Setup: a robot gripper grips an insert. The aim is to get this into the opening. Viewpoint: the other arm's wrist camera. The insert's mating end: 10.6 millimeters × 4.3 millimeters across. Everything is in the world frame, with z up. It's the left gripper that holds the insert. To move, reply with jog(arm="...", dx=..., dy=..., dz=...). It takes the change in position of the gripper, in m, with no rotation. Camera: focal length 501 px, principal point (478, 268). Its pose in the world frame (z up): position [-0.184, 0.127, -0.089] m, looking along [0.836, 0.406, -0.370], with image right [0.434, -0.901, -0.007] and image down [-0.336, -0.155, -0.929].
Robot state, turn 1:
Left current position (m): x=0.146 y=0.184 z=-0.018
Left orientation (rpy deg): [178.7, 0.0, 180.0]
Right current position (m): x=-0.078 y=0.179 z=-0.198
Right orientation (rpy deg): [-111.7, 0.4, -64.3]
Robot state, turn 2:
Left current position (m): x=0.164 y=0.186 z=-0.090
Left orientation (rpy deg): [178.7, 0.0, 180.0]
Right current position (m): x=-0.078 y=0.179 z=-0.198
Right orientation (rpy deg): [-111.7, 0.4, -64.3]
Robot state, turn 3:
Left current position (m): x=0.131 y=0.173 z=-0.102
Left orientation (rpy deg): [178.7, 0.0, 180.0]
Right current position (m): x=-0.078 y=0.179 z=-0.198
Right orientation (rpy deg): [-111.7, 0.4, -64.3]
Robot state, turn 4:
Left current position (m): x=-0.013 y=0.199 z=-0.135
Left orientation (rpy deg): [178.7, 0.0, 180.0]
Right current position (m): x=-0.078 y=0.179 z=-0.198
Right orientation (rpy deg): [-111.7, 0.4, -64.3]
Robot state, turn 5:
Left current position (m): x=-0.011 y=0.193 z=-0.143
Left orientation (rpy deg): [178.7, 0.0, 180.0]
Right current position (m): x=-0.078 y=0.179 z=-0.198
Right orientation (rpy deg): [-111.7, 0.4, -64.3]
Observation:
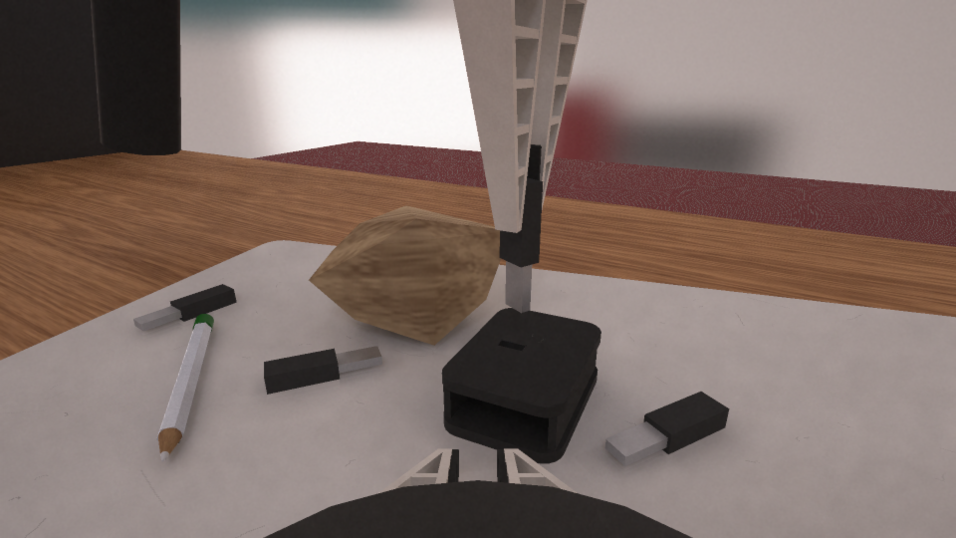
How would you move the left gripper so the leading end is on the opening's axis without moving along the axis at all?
jog(arm="left", dx=0.000, dy=0.002, dz=0.000)
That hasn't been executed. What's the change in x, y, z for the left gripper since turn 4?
x=0.002 y=-0.006 z=-0.008
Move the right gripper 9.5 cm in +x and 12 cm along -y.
jog(arm="right", dx=0.095, dy=-0.120, dz=0.000)
